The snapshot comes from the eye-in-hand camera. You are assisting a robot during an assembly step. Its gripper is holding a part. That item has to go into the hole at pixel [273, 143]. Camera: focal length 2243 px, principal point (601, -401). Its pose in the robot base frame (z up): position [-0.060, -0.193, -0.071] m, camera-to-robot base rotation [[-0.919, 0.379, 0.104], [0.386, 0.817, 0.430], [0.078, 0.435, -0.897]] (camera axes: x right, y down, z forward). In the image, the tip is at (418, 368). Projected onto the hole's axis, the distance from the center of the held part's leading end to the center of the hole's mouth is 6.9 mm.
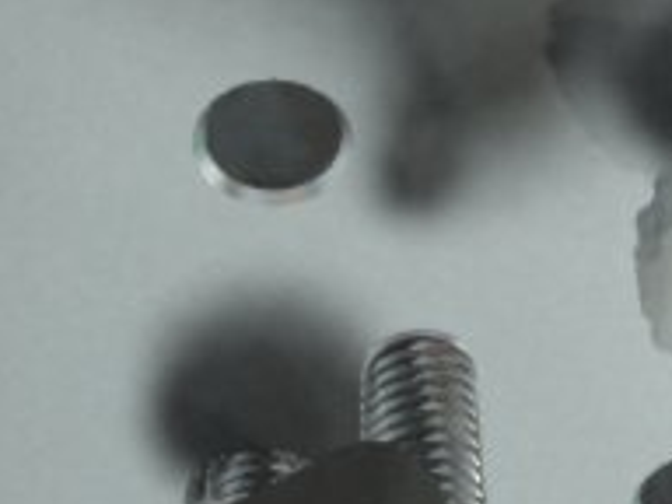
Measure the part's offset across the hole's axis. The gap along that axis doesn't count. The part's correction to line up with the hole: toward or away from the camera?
Toward
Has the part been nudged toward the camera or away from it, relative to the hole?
Away from it
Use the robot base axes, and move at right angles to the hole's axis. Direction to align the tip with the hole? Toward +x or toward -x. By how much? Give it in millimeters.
+x, 3.0 mm
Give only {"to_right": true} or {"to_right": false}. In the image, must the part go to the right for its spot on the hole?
{"to_right": false}
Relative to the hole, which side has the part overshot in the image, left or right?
Right
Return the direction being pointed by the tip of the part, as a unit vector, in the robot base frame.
[0.01, -0.05, -1.00]
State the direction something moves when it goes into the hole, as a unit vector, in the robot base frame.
[0.00, 0.00, -1.00]
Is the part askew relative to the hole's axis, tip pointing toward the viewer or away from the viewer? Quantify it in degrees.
Toward, 2.1°
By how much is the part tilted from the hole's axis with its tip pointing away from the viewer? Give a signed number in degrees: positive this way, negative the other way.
-2.1
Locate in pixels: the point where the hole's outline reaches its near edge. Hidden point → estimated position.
(273, 88)
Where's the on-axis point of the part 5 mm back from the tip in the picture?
(421, 446)
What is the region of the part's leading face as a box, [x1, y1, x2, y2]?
[361, 327, 475, 408]
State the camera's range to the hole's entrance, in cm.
12.1 cm
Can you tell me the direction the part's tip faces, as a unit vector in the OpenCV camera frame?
[-0.10, -0.47, 0.88]
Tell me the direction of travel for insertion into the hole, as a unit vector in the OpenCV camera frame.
[-0.08, -0.44, 0.90]
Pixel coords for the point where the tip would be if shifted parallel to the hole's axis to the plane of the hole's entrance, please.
(417, 272)
